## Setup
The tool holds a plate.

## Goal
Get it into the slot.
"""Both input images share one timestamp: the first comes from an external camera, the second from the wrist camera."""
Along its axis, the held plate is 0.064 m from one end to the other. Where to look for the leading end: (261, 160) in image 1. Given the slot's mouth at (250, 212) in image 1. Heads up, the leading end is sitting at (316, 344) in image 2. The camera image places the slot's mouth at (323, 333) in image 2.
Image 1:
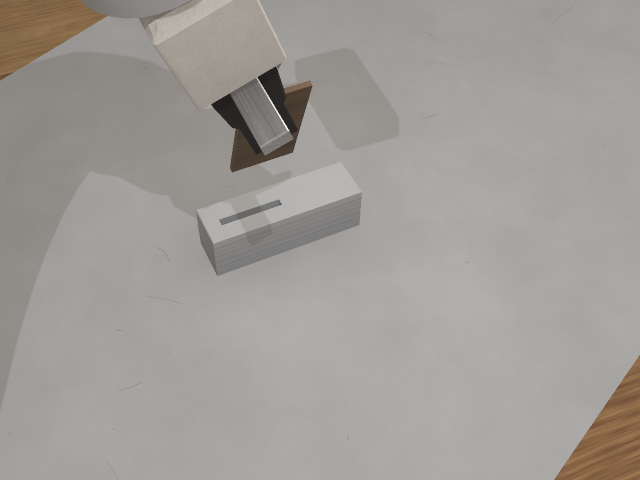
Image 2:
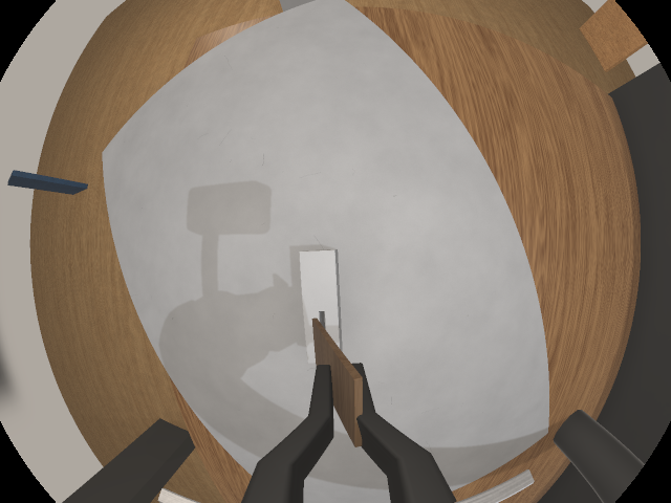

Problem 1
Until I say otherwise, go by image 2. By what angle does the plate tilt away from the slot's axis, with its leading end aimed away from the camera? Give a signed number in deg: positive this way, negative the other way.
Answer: 8
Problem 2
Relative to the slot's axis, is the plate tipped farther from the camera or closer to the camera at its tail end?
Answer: closer
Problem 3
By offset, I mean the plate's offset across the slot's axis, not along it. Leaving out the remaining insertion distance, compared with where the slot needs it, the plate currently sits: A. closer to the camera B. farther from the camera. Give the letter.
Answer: A
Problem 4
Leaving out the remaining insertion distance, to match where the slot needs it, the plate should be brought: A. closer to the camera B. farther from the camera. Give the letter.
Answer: B
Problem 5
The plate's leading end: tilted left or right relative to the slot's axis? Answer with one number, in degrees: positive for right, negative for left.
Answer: -19
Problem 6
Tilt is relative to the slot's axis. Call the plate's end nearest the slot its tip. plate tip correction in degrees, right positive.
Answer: 19
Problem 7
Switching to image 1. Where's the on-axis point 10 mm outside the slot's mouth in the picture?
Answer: (249, 198)
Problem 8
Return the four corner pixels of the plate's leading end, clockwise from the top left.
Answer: (229, 168), (290, 148), (292, 152), (231, 172)
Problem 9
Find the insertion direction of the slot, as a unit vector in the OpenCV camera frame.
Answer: [-0.01, 0.64, 0.77]
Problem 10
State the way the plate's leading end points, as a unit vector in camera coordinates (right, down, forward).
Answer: [-0.16, 0.35, 0.92]
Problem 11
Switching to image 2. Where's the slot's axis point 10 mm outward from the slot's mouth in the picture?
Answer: (321, 338)
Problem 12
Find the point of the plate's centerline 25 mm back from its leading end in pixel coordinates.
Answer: (327, 365)
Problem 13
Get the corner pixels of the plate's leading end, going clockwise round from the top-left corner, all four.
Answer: (311, 318), (316, 317), (320, 368), (316, 369)
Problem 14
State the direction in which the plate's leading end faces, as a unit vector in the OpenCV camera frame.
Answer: [-0.28, -0.02, 0.96]
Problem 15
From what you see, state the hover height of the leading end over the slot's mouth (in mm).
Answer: 35.4
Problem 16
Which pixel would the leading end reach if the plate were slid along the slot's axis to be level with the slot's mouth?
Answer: (324, 324)
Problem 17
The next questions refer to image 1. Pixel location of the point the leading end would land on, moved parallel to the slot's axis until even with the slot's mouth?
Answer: (264, 209)
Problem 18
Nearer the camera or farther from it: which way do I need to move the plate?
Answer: Nearer the camera.
